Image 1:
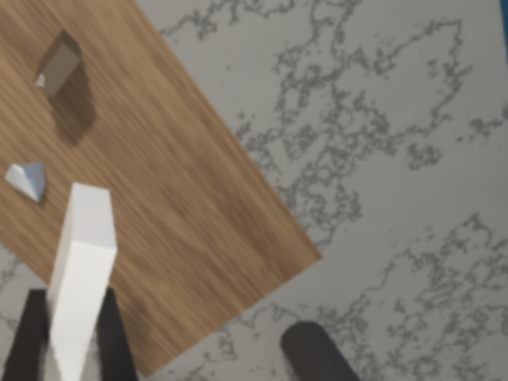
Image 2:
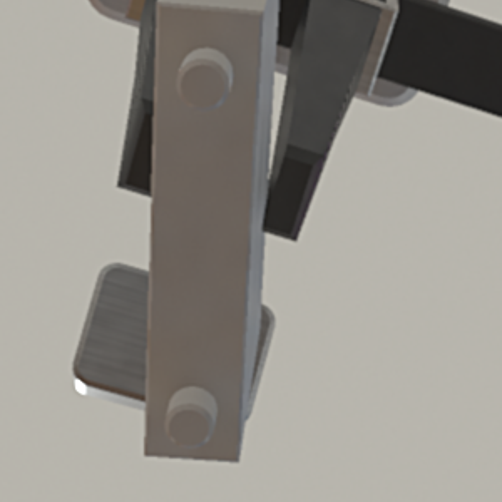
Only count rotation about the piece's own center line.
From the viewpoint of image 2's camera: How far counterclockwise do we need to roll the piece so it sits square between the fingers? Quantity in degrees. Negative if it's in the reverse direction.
-13

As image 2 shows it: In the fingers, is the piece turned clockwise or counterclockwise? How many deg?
Counterclockwise, 13 deg

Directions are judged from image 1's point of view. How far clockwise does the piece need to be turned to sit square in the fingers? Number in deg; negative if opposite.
-13

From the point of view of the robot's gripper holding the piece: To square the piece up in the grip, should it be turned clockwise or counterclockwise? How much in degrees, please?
Counterclockwise, 13 deg

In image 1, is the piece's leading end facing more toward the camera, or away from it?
Away
